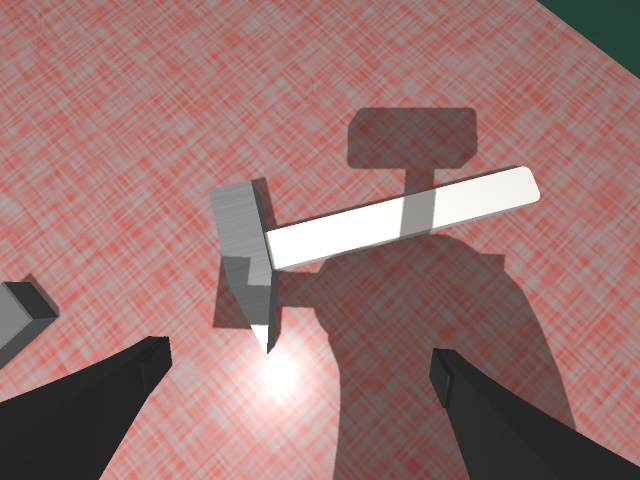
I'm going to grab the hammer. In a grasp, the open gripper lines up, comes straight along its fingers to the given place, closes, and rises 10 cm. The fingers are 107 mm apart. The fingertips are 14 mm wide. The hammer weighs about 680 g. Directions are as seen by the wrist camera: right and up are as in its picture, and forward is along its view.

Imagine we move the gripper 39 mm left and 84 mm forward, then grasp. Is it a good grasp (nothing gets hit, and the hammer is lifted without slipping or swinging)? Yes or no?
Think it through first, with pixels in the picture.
Open fingertips: (176, 306) and (328, 312)
Their height above the table: 12 mm
Way in: clear.
The fingers overlap it by 23 mm from their tips.
Width at the pads: 19 mm
Once gripped, the pads press on it about 15° from head-on.
Weight: about 680 g
Center of mass: (264, 248)
That's more twist than the pads can resist.
Answer: No
